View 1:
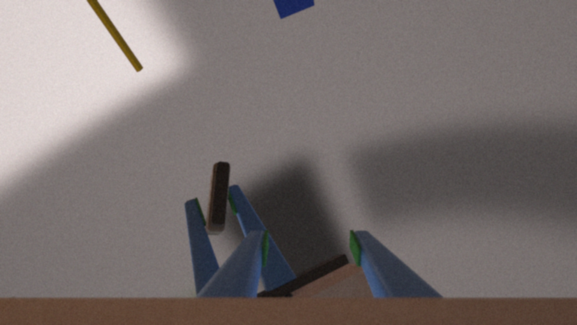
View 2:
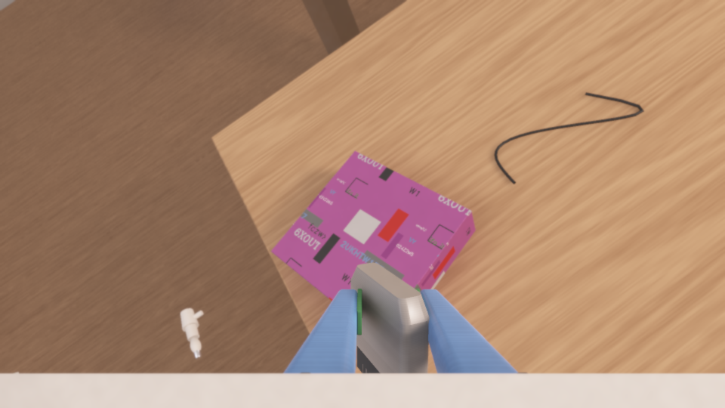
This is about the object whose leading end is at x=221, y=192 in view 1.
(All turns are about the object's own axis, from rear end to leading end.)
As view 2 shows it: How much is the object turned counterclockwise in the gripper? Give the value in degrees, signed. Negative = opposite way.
25
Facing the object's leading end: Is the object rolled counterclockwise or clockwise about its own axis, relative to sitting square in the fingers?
clockwise
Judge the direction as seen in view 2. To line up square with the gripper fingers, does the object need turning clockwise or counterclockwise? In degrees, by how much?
clockwise, 25°
